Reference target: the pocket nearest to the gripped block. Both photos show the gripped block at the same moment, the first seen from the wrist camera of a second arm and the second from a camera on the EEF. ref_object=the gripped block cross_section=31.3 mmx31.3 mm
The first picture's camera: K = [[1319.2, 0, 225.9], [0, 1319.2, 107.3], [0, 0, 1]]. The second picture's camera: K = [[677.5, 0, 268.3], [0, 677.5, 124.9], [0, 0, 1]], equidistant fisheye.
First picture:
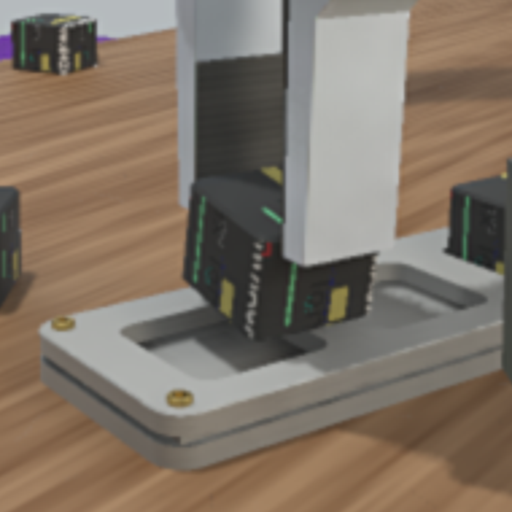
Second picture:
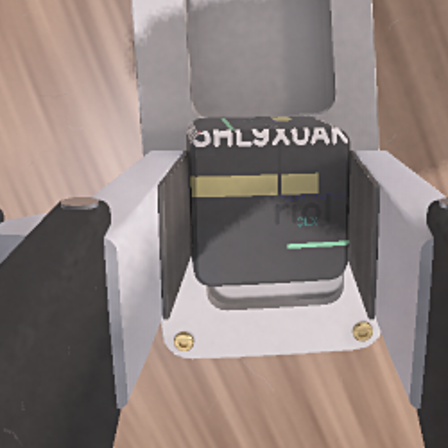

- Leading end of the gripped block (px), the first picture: (274, 296)
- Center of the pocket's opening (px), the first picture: (222, 337)
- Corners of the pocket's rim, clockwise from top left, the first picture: (111, 329), (240, 297), (337, 345), (201, 384)
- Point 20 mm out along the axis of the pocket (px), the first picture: (223, 245)
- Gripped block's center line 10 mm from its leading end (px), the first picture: (279, 255)
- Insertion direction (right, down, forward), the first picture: [-0.01, 0.98, 0.21]
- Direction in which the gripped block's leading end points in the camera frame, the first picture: [-0.09, 0.93, 0.34]
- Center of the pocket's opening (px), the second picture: (272, 243)
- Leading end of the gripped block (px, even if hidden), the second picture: (255, 184)
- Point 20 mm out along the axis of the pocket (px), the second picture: (272, 270)
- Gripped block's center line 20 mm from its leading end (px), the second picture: (270, 205)
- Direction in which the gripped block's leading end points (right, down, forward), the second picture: [-0.16, -0.12, 0.98]
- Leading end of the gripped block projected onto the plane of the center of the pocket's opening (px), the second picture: (256, 180)
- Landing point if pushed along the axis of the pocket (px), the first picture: (273, 317)

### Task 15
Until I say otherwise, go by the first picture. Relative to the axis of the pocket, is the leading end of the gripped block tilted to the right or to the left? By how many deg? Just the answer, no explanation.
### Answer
Left, 5°

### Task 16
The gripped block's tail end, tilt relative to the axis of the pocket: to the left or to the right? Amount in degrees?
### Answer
Right, 5°

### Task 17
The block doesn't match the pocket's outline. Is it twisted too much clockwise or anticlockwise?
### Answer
clockwise

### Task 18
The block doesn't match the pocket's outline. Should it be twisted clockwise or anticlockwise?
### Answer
anticlockwise

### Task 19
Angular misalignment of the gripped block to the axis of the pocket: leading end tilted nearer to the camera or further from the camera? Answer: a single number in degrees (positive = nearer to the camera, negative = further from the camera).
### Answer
-8

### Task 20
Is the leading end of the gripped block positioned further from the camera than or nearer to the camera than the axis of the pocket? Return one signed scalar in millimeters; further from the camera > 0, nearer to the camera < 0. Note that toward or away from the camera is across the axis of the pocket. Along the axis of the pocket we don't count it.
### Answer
11.6

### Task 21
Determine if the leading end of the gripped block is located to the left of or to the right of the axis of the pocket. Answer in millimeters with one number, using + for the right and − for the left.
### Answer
10.8

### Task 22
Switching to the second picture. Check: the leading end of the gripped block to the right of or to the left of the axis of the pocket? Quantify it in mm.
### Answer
Left, 3.8 mm

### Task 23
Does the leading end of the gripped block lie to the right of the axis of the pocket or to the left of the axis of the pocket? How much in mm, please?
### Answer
Left, 3.8 mm
